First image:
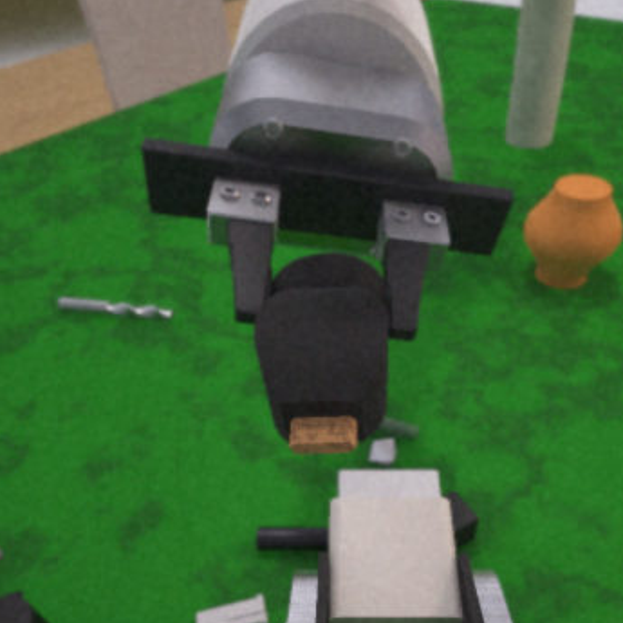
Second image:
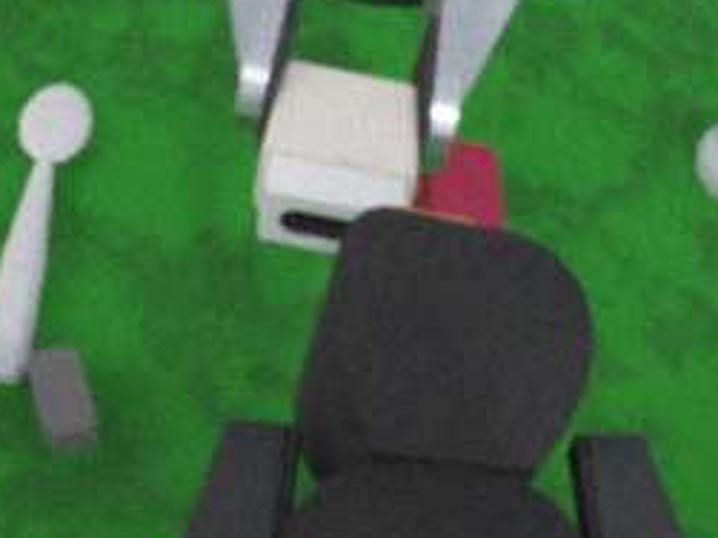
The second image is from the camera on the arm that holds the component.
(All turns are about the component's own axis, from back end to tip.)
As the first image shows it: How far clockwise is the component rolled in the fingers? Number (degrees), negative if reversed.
-11

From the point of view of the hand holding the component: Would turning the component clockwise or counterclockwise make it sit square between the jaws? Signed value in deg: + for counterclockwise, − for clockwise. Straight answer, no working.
+11

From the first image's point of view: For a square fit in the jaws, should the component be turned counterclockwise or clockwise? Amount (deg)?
clockwise, 11°

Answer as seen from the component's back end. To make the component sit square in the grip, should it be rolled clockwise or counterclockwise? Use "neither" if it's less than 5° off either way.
counterclockwise
